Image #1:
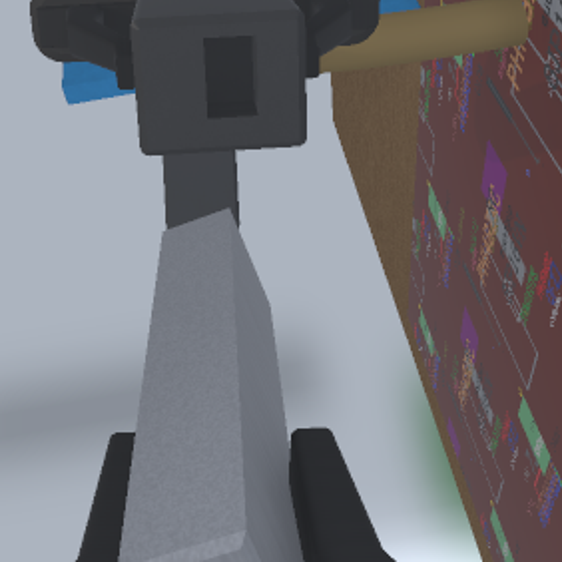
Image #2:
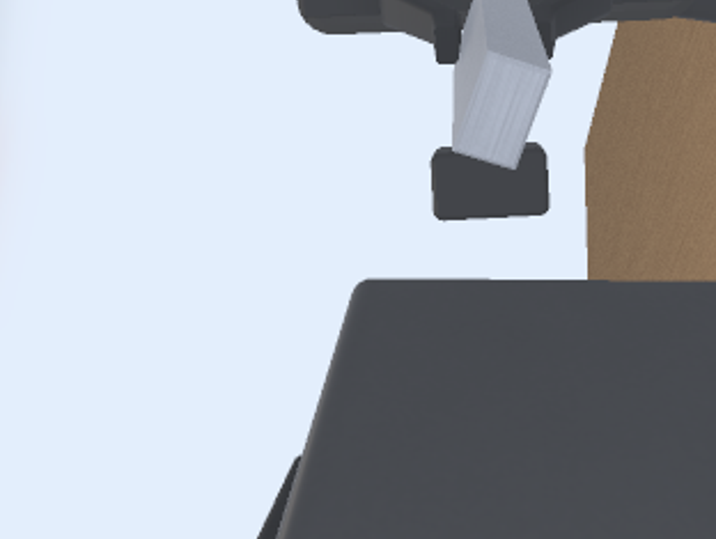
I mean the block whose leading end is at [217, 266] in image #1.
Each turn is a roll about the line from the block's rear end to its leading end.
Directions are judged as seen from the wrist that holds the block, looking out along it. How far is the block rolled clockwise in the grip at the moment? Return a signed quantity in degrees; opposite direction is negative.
-22
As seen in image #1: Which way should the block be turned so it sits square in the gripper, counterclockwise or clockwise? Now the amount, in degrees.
clockwise, 22 deg
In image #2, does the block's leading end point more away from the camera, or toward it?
toward
